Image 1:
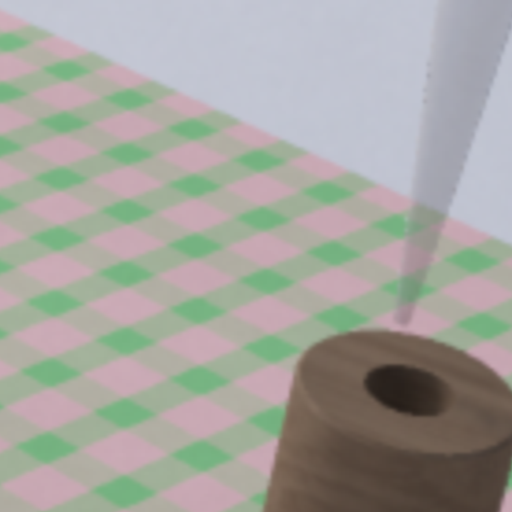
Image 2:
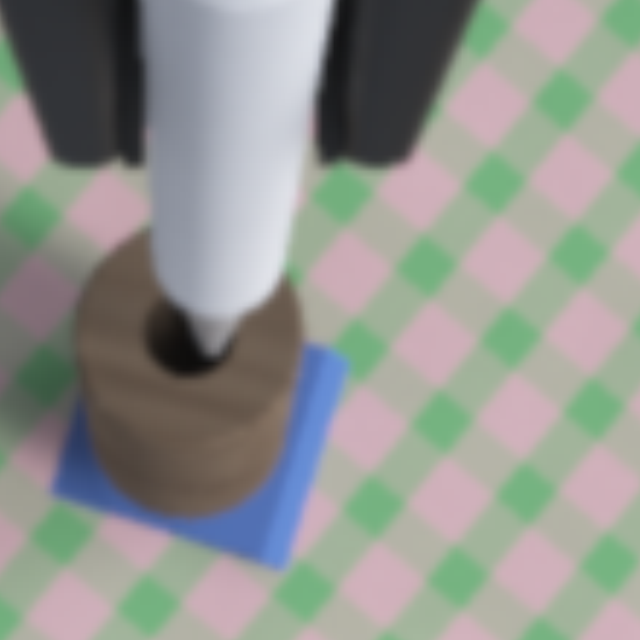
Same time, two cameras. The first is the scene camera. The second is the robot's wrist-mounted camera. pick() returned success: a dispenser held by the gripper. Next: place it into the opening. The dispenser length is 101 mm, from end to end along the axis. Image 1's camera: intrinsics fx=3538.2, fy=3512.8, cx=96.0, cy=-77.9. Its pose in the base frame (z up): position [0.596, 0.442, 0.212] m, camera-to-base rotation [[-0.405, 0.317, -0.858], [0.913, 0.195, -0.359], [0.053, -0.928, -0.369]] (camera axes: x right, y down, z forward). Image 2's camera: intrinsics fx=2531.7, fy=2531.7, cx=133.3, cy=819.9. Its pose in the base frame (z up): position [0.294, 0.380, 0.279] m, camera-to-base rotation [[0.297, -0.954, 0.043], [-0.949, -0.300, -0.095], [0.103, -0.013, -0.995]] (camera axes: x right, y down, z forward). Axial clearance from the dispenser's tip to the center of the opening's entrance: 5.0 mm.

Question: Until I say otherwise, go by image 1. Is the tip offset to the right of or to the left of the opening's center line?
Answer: Left
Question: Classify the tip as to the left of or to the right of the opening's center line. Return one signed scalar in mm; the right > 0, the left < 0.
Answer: -2.1
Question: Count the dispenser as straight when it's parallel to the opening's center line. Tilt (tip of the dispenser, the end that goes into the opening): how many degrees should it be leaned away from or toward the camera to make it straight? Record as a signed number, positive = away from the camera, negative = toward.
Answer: 2.7°
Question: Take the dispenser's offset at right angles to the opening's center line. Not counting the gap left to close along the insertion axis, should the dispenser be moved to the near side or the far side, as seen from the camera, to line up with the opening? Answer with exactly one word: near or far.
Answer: near
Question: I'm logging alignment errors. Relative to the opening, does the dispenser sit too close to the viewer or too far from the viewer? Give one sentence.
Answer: It sits too far from the viewer.
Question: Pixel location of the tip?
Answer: [401, 321]
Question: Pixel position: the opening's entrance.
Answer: [410, 390]
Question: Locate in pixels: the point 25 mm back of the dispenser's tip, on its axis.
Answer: [464, 55]
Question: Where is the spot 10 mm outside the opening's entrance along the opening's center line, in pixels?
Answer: [435, 289]
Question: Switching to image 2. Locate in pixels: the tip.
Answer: [211, 347]
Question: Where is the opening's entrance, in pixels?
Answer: [189, 332]
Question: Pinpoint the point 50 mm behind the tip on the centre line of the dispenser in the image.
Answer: [222, 196]
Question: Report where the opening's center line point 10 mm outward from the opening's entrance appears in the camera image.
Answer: [189, 302]
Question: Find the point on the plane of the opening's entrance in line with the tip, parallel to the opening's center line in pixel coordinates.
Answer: [211, 361]
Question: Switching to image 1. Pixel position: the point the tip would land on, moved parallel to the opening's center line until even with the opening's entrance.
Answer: [389, 370]
